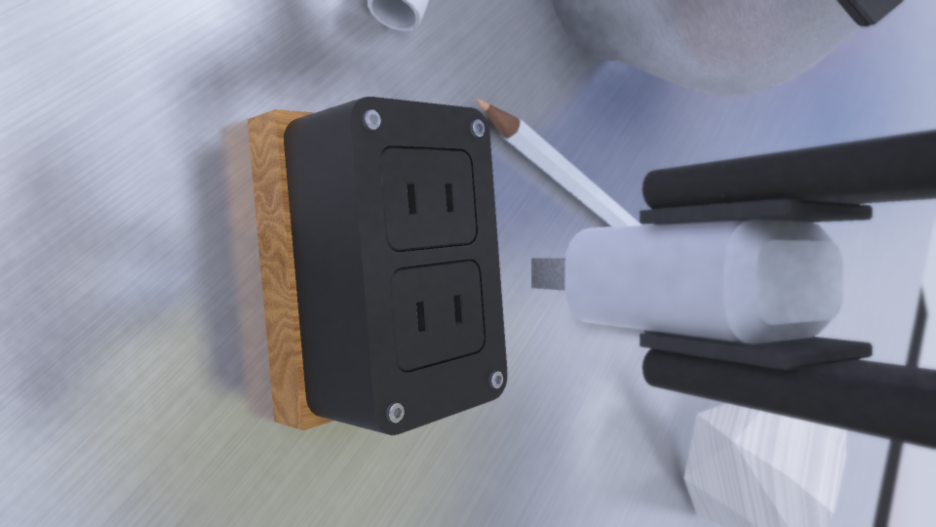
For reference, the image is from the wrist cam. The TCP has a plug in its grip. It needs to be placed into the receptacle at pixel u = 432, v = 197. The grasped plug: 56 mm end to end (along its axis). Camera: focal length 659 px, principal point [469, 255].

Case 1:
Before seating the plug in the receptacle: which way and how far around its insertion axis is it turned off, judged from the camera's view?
clockwise 4.9°

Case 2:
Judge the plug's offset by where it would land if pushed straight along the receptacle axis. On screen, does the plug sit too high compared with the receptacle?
No

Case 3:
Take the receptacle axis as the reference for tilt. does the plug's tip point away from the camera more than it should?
yes

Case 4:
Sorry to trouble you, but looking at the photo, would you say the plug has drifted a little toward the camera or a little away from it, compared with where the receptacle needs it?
away
